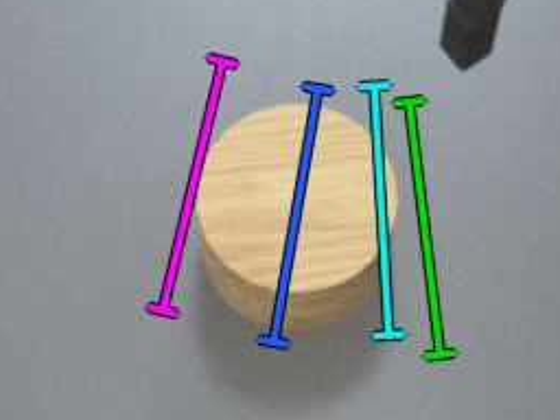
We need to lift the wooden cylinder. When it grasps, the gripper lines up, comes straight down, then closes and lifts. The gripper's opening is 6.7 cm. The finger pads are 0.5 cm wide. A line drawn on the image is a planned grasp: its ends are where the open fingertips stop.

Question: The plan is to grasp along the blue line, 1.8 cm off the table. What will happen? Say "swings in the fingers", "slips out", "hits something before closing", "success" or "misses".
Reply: success
